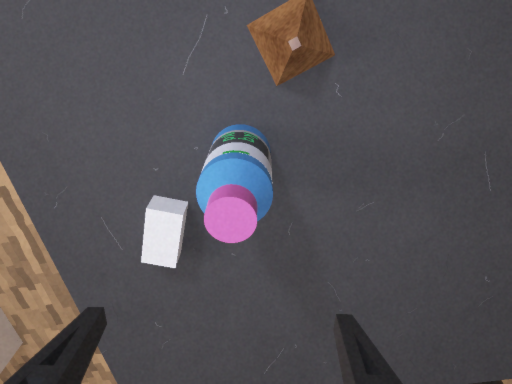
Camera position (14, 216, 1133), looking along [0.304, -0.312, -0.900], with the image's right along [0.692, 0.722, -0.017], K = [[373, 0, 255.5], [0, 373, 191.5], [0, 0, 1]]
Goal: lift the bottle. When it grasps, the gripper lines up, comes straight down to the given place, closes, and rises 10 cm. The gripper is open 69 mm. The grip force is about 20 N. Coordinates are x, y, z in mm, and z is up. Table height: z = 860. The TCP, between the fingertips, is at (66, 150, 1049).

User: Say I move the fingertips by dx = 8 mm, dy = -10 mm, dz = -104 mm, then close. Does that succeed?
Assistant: Yes.

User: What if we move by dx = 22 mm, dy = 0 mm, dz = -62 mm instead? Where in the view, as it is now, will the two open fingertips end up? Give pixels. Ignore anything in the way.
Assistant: (194, 245) and (341, 249)

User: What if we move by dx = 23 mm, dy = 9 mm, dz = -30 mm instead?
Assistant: (198, 280) and (378, 285)
